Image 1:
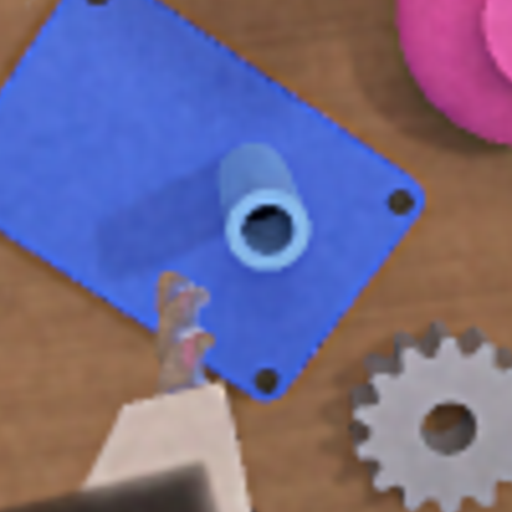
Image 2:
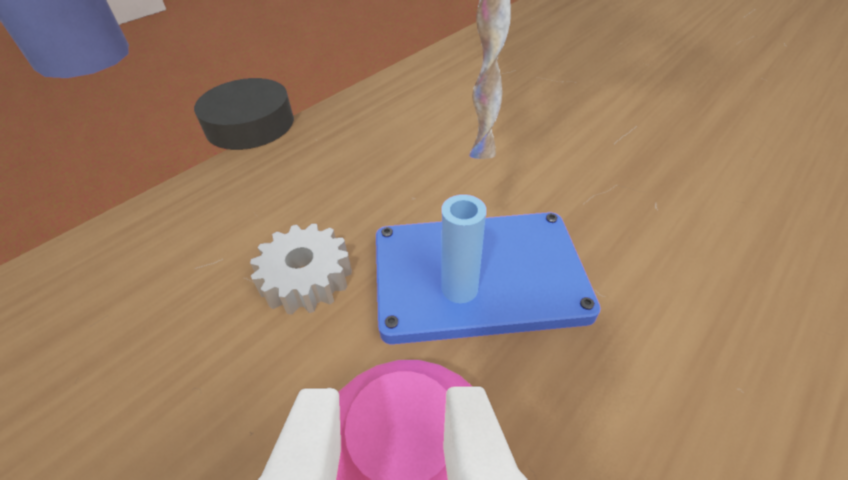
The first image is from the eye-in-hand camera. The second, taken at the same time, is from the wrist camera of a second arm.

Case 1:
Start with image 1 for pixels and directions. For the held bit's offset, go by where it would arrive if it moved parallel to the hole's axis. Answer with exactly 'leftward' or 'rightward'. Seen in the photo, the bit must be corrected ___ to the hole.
rightward
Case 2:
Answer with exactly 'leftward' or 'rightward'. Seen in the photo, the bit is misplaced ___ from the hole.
leftward
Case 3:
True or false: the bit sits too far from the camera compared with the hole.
True
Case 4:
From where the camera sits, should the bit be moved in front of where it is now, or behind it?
in front
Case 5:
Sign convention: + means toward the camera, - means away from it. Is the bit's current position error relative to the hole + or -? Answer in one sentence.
The error is -.
